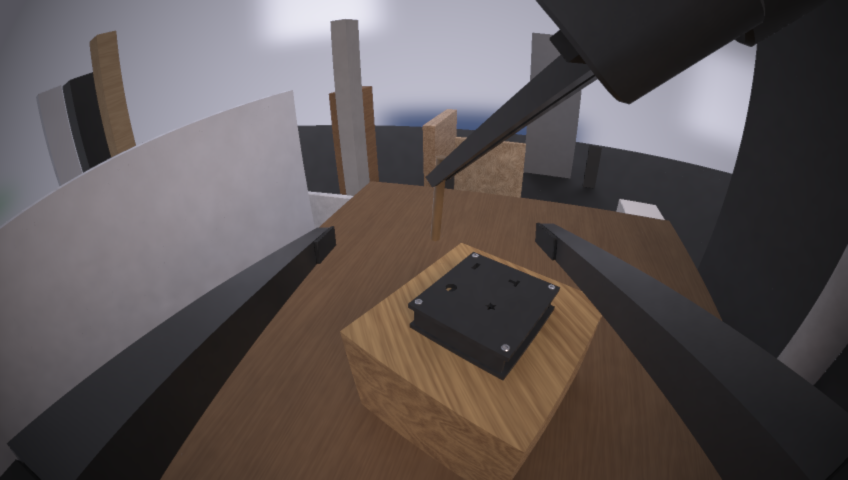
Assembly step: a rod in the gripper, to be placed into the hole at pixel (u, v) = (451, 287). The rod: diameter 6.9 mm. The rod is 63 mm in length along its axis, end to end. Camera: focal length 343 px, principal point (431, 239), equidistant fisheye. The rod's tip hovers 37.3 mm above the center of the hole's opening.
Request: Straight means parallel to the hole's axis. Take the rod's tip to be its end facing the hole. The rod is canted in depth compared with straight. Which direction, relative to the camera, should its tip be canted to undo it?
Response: Toward the camera
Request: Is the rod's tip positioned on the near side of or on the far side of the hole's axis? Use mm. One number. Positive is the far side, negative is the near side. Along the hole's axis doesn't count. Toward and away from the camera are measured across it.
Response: +9.0
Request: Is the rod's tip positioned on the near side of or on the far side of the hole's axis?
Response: far side
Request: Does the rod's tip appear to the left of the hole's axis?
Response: yes
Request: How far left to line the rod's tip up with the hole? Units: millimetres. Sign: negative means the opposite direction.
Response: -12.1
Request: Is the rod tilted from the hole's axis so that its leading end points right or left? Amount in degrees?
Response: 4° left
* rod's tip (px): (434, 238)
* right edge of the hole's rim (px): (457, 287)
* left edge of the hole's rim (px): (445, 287)
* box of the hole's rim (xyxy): [445, 283, 457, 291]
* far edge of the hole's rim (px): (451, 283)
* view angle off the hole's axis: 50°
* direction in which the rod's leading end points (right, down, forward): [-0.06, 0.81, 0.59]
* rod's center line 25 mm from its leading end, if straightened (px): (434, 207)
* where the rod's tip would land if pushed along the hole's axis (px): (435, 279)
